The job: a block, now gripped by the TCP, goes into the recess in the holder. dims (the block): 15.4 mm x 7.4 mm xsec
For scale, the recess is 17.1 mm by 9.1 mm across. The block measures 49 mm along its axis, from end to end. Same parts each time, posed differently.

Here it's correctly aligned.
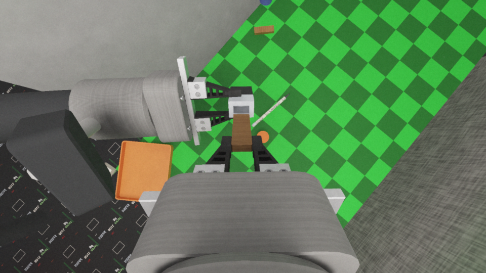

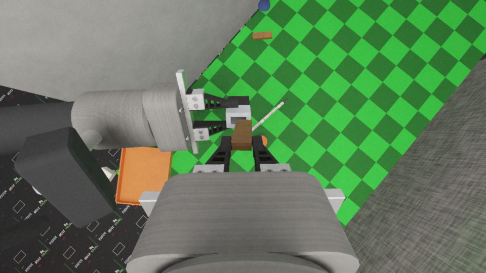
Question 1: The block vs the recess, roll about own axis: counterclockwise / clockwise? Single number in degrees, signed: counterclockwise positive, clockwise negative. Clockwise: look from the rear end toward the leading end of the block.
0
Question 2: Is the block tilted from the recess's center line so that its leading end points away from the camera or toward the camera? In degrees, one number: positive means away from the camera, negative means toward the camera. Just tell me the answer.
+9
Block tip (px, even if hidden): [244, 122]
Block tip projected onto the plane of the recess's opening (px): [244, 115]

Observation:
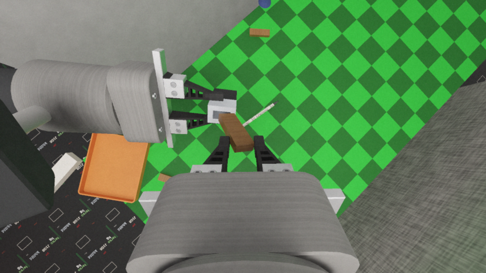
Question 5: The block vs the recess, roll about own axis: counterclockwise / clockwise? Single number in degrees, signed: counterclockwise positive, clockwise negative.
-3
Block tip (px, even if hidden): [226, 116]
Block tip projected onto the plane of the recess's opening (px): [226, 115]

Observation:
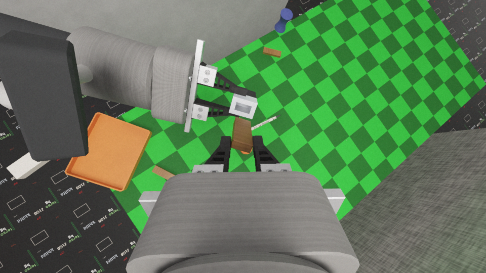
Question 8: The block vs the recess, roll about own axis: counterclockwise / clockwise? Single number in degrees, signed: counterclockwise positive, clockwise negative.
-2
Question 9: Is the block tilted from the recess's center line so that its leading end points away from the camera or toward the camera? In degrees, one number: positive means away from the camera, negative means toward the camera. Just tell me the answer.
+2
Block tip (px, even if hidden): [241, 122]
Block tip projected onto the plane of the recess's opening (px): [242, 114]

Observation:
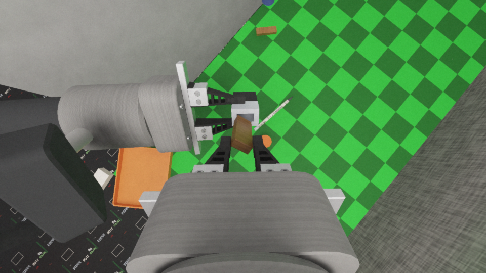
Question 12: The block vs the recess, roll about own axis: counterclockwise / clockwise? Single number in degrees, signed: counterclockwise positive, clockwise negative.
-31
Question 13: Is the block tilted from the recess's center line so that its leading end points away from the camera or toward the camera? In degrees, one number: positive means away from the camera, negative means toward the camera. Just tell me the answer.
+7
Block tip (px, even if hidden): [242, 121]
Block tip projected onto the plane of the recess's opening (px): [242, 120]

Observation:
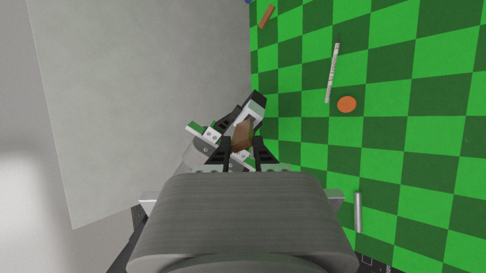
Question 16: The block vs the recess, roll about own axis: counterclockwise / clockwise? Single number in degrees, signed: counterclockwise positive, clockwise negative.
-28
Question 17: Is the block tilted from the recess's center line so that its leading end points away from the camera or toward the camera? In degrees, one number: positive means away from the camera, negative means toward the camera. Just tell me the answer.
+14
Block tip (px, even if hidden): [245, 123]
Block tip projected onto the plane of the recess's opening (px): [245, 122]

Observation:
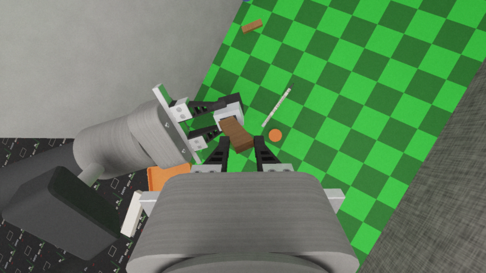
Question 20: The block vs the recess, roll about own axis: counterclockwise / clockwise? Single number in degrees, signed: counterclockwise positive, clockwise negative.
-3
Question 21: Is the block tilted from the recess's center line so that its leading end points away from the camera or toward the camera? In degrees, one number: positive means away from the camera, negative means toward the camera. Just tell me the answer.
+9
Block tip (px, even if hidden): [226, 121]
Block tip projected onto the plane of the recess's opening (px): [226, 118]

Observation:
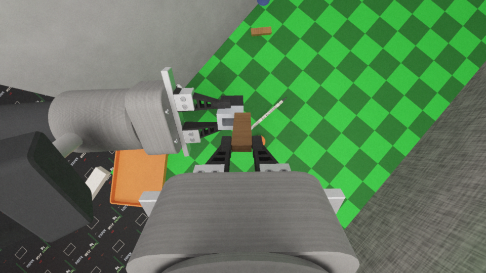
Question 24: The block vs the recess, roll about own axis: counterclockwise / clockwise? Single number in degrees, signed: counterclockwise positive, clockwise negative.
0
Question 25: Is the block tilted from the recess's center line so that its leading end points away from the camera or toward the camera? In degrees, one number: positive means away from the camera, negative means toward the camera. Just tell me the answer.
-2
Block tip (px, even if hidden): [242, 115]
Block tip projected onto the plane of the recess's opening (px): [242, 114]
